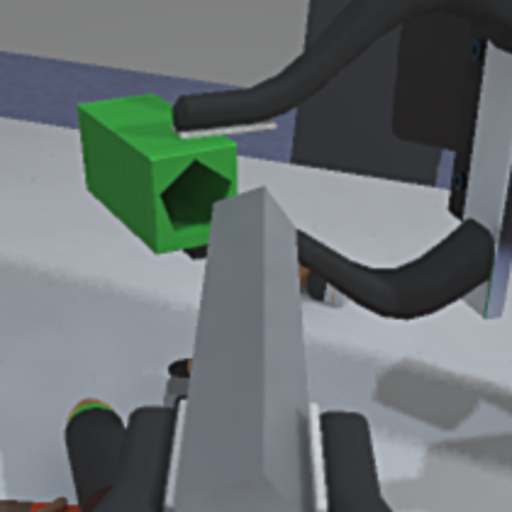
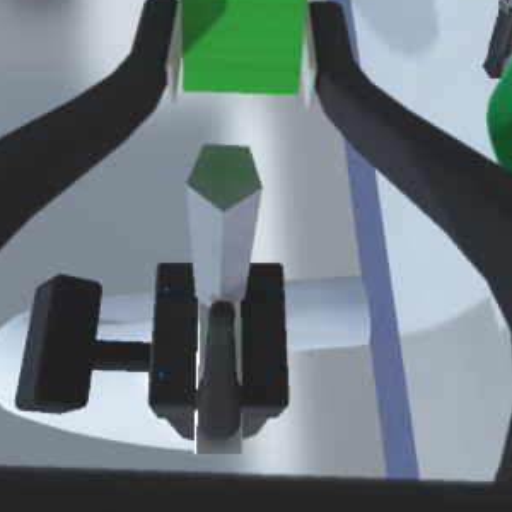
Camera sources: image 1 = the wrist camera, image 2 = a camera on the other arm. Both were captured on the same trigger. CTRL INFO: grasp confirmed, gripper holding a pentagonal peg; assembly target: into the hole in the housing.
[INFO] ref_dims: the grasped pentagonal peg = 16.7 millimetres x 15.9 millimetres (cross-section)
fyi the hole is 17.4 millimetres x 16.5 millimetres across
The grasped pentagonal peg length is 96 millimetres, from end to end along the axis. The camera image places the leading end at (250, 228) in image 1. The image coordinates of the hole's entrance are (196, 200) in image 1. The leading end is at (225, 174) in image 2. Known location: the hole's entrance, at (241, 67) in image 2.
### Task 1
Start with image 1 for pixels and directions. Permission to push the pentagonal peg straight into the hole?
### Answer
Not yet. Swing the pentagonal peg's back end 27.5° right, pivoting on its leading end. Twist it 18.0° counterclockwise, as seen from its back end. Shift the pentagonal peg 3 mm down in the image. Then push it straight in.
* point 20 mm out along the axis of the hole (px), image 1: (236, 230)
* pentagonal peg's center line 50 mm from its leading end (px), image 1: (246, 345)
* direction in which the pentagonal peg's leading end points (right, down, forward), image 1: [0.04, -0.59, 0.81]
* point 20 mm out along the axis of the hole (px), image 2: (239, 149)
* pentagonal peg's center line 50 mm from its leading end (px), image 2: (222, 246)
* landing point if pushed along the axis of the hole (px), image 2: (227, 66)
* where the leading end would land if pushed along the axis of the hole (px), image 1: (195, 187)
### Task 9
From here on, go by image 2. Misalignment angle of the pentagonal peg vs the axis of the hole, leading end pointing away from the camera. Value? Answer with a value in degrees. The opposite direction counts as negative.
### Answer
-27.5
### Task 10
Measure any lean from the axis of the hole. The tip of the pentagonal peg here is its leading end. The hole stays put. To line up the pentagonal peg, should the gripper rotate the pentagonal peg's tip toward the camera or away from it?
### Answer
Rotate the tip 27.5° away from the camera.
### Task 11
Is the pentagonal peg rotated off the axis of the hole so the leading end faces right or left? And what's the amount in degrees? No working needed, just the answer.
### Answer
right, 0.9°
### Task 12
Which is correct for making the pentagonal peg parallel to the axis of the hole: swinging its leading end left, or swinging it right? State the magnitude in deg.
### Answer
left, 0.9°
